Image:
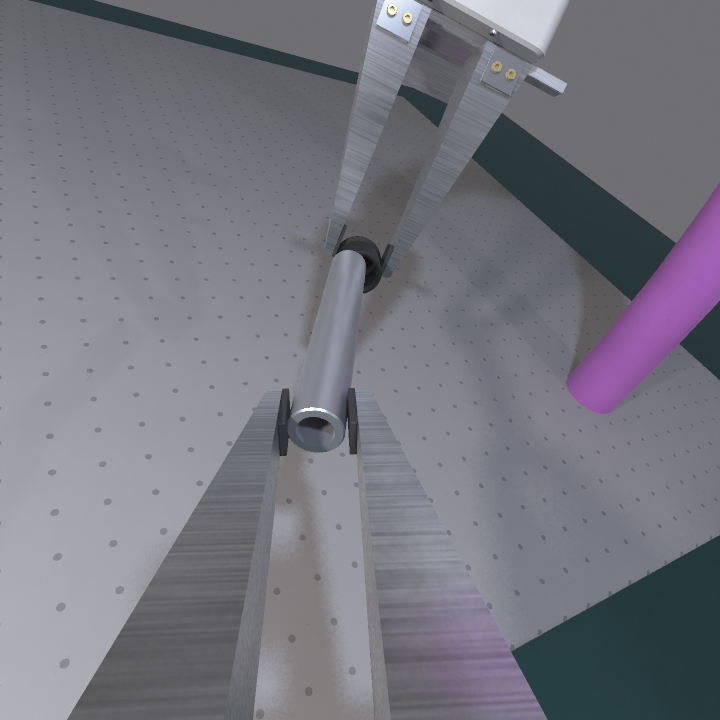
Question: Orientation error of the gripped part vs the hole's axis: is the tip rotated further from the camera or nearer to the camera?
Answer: nearer
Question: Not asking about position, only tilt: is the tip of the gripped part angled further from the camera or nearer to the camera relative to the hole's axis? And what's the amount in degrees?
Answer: nearer, 3°
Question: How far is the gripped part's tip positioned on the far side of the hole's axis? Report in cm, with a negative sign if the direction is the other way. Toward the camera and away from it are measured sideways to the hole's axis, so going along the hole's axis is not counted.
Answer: -0.9
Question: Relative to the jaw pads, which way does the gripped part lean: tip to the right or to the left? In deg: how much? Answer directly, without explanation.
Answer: right, 7°
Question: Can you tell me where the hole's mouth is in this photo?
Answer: [359, 273]
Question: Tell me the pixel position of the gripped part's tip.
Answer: [348, 266]
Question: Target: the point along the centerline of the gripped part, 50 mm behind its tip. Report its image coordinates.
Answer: [339, 313]
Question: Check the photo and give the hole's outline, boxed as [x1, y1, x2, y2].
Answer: [342, 256, 376, 289]
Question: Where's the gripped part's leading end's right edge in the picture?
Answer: [365, 265]
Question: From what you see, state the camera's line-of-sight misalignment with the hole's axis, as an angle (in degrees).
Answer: 20°
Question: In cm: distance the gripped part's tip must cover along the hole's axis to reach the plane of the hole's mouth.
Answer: 1.4 cm
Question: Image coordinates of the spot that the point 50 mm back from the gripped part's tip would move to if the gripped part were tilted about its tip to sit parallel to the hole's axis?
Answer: [353, 306]
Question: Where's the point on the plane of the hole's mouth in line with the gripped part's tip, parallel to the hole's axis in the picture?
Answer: [347, 257]
